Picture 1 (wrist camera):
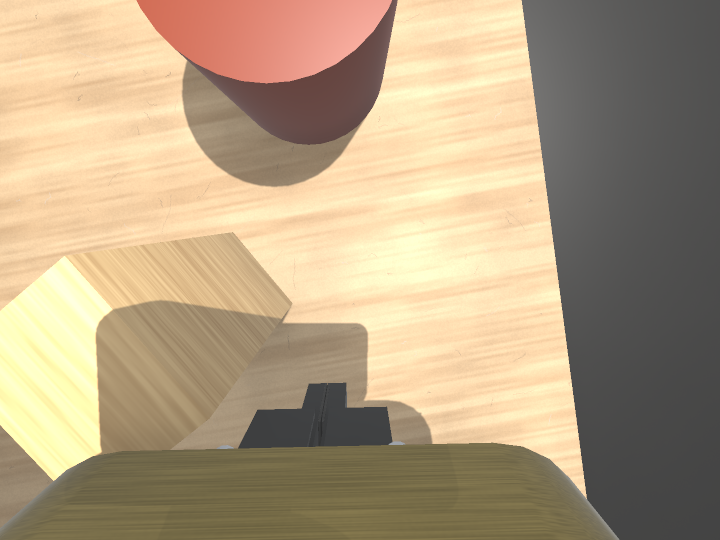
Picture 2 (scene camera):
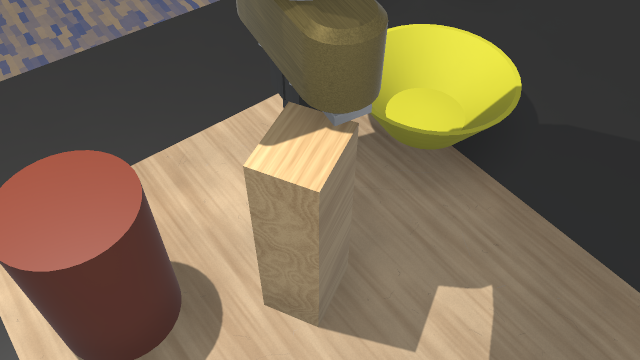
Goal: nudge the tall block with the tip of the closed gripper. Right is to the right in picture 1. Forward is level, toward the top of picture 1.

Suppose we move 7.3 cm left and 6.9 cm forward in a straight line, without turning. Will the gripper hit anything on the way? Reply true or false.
true
